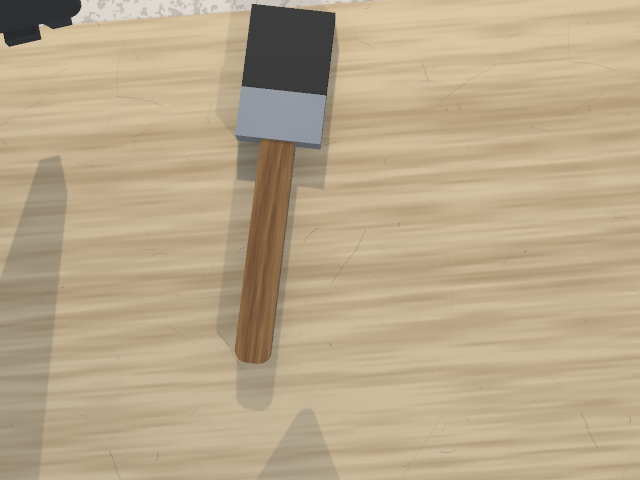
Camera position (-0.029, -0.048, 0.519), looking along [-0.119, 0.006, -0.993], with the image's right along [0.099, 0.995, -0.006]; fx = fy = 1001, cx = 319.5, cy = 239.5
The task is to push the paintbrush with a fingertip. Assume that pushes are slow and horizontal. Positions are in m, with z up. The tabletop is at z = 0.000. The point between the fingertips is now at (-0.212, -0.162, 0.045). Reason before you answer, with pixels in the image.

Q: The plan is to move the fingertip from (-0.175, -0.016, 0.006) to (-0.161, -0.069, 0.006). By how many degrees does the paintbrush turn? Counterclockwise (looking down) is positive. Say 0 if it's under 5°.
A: Center of mass: (277, 148)
Path: (360, 75) to (261, 112)
Looking along the push, its line passes 0.021 m right of the center of mass.
Pushing on the right turns it counterclockwise.
Answer: 21
